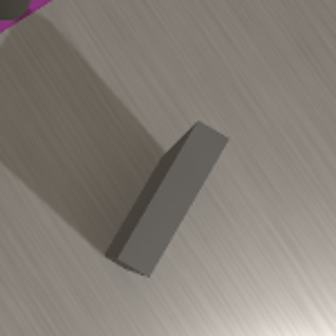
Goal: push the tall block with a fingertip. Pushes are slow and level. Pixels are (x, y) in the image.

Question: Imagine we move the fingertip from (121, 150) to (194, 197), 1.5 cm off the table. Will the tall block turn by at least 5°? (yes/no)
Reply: yes
